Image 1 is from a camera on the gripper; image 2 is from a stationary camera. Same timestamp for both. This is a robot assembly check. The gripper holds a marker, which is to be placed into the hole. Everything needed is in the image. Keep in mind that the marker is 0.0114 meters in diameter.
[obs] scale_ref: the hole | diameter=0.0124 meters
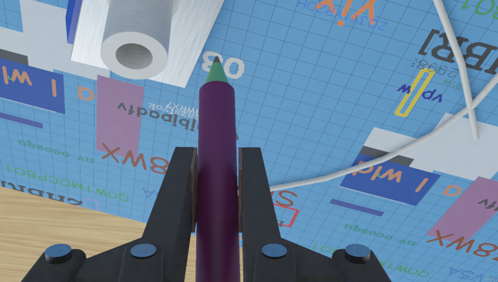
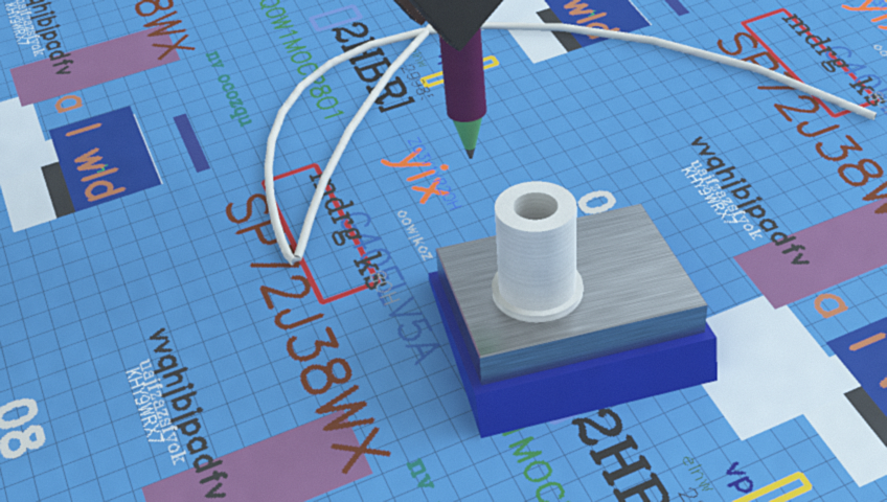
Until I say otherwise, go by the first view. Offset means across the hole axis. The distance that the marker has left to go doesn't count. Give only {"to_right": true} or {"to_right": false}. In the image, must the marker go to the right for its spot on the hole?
{"to_right": false}
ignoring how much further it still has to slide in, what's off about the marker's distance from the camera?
it's too close
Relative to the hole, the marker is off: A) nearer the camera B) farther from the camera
A
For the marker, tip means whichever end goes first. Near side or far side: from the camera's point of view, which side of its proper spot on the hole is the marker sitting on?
Near side
